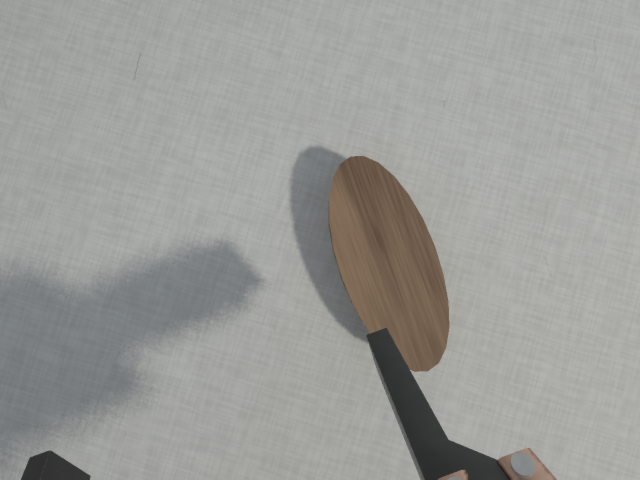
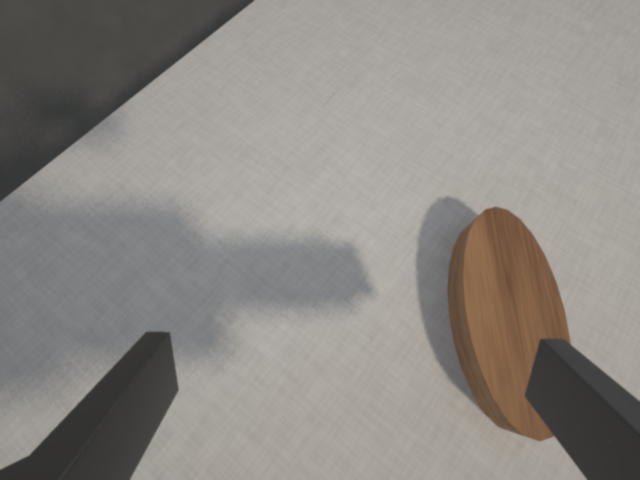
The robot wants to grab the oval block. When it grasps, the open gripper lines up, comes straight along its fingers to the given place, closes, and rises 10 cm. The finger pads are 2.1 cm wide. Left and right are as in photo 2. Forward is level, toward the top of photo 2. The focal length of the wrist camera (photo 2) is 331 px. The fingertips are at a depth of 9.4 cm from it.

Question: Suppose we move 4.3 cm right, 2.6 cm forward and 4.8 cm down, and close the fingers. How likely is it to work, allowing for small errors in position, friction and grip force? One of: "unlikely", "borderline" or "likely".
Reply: borderline

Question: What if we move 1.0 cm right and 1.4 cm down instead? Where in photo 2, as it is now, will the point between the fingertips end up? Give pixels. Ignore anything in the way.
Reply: (379, 365)

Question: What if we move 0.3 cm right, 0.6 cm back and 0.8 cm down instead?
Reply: (362, 387)

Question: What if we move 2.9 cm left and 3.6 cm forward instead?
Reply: (259, 246)

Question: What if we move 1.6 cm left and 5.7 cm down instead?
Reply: (305, 365)

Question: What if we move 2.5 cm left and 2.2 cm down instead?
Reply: (276, 365)

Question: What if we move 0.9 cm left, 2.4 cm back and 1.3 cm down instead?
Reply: (321, 453)

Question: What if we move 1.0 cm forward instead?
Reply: (352, 329)
